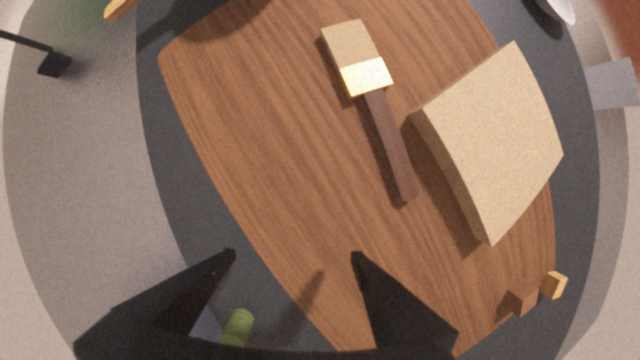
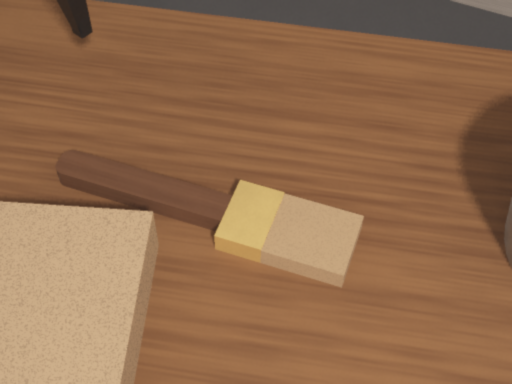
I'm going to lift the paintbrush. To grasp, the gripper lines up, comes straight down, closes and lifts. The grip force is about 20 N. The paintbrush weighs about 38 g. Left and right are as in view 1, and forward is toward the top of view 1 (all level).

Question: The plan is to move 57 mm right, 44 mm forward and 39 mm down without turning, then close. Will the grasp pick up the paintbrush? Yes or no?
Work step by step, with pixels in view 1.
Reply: Open fingertips: (313, 188) and (408, 188)
Their height above the table: 10 mm
Way in: a finger hits the paintbrush at (416, 193).
Answer: No
